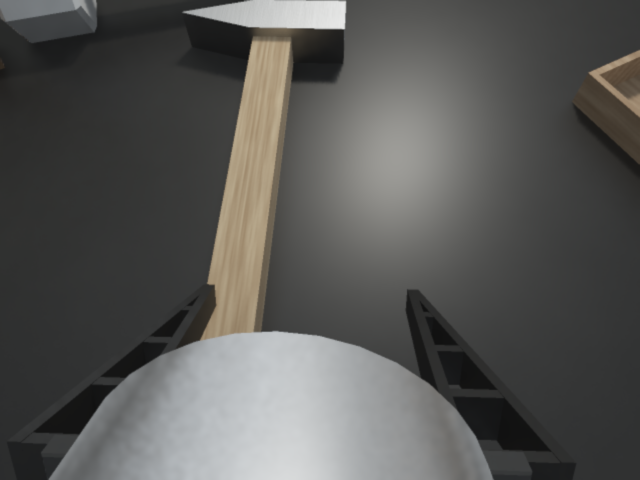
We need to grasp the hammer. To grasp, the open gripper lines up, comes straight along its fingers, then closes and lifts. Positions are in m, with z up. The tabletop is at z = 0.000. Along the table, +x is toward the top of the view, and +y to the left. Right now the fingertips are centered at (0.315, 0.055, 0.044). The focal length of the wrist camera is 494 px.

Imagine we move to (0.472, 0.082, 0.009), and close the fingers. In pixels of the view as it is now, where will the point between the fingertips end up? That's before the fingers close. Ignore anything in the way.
(271, 74)

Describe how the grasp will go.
It's held firmly, and lifts cleanly.

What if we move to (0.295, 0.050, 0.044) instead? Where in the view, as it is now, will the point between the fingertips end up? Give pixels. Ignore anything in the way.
(325, 349)
